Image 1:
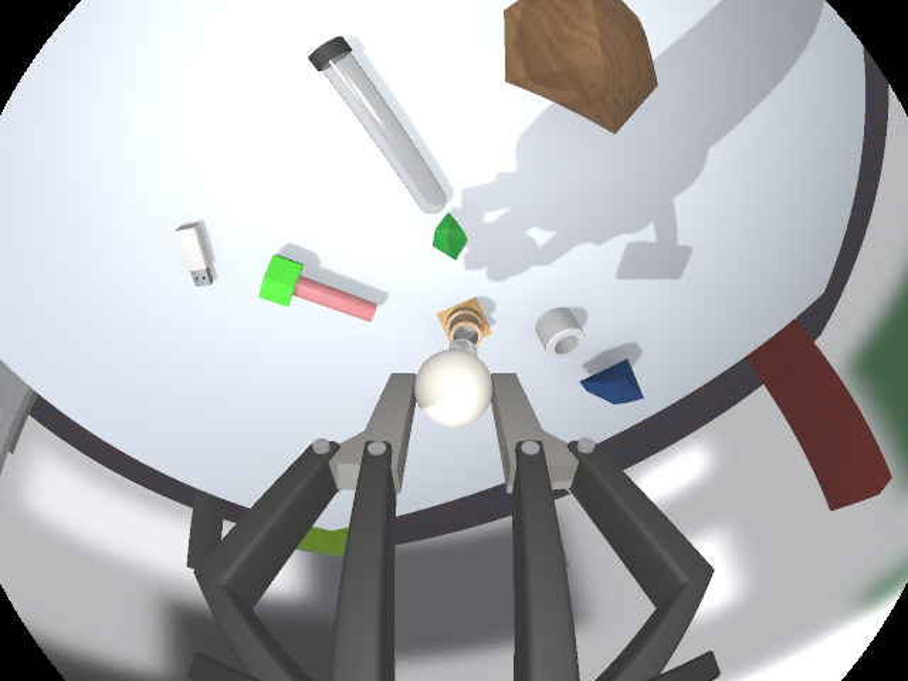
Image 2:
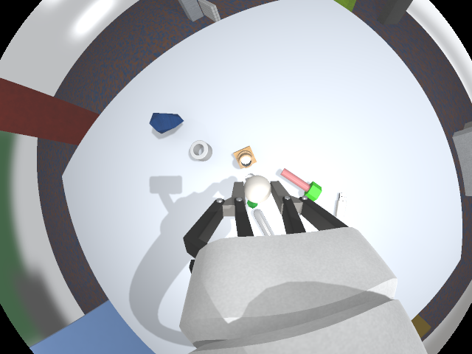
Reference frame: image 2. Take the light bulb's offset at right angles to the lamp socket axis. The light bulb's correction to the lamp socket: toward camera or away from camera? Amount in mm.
Toward camera, 10.4 mm.

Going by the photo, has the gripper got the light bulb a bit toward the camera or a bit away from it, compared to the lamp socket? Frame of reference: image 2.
A bit away from the camera, 10.4 mm.

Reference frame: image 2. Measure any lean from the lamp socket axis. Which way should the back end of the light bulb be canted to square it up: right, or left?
It should be canted left.
